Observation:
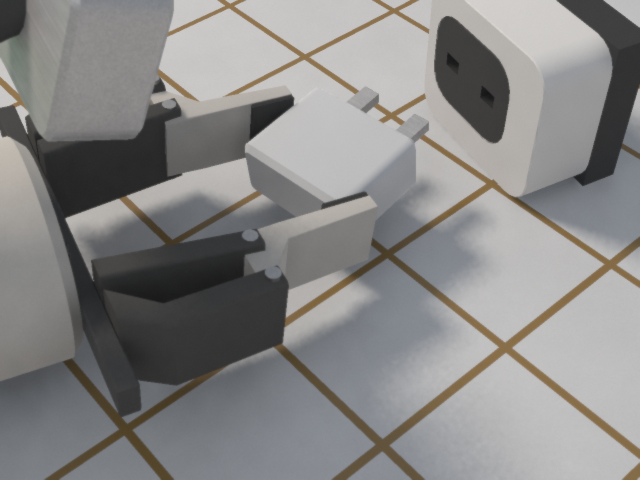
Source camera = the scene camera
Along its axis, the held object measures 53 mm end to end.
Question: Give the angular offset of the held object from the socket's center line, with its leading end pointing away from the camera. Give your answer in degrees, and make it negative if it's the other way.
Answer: 10
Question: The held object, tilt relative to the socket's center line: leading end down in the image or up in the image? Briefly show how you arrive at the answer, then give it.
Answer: Leading end at (397, 107)
50 mm back along its center line: (298, 193)
If it were straight, that would be at (265, 151)
The difference has a component of 49.5 px down in the image
At about 3.08 px/mm, that's 49.5 / 3.08 = 16.1 mm
Its rear end leans asin(16.1 / 50) = 19° that way, so its leading end points up in the image
Answer: up
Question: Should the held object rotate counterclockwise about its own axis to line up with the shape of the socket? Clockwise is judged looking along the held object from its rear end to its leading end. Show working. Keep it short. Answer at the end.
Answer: Across its leading end, its midline runs from (366, 89) to (430, 125)
Matched to the socket, that would run from (366, 90) to (430, 124)
So it's rolled about 2° clockwise
Answer: yes
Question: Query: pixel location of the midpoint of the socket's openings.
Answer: (469, 80)
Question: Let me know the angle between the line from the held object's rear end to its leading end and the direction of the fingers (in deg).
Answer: 23
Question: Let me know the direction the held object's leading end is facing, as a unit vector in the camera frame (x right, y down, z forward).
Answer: [0.68, -0.61, 0.41]
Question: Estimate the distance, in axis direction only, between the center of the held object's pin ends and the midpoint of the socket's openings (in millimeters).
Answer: 29.5
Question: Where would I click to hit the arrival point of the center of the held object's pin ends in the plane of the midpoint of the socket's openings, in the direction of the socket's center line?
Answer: (469, 82)
